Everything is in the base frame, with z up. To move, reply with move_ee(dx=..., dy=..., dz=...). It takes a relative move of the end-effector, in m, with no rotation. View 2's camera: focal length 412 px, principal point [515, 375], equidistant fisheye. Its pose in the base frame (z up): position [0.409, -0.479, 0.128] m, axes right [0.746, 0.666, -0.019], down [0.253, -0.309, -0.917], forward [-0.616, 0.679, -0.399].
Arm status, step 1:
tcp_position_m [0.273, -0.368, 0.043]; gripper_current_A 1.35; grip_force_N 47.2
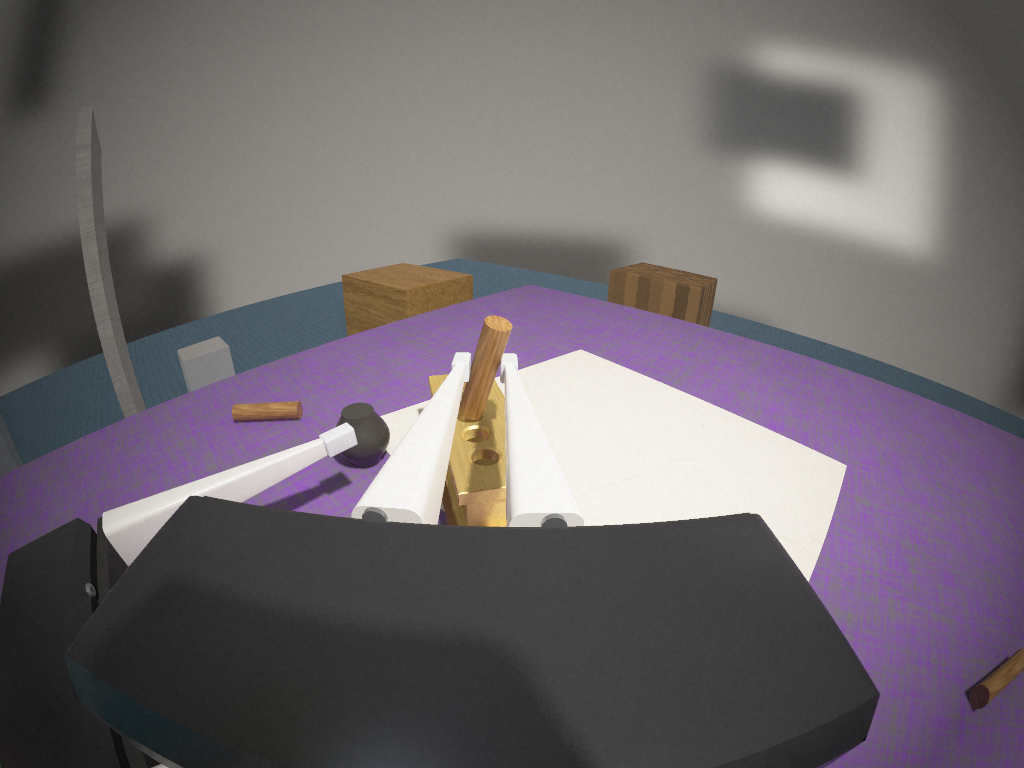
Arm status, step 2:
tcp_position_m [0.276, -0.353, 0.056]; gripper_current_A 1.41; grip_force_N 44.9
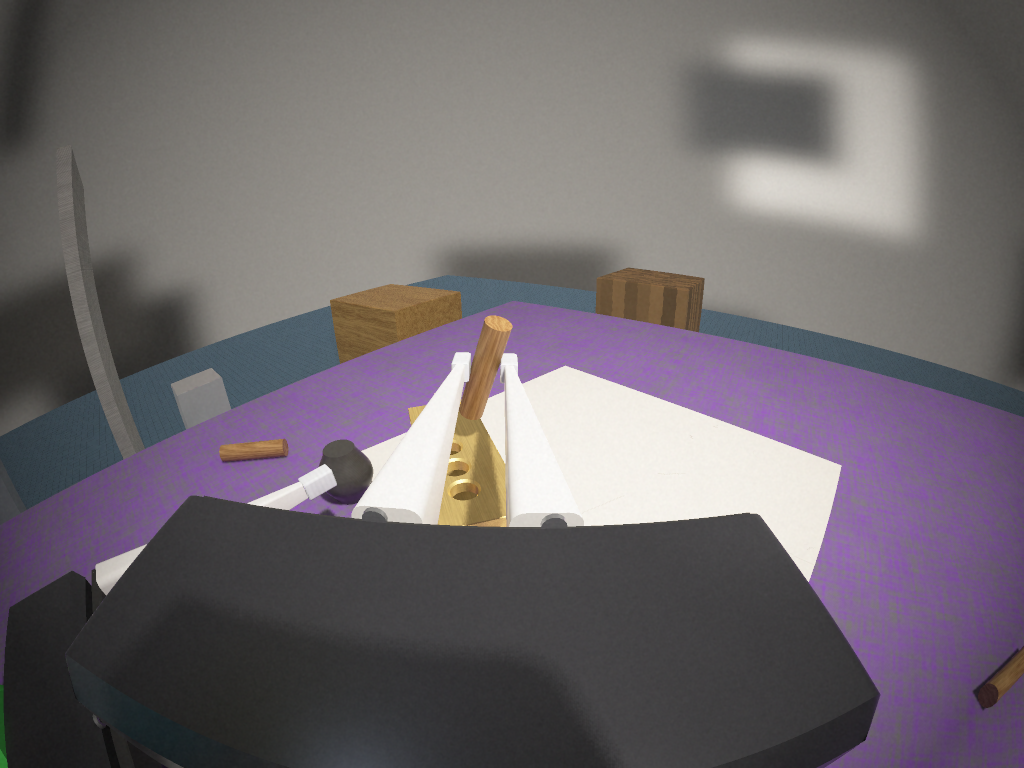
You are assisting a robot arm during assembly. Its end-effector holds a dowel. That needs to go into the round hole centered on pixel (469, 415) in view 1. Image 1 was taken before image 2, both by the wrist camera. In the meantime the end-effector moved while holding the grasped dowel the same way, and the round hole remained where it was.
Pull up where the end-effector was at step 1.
[0.273, -0.368, 0.043]
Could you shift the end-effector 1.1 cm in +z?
move_ee(dx=0.000, dy=0.000, dz=0.011)
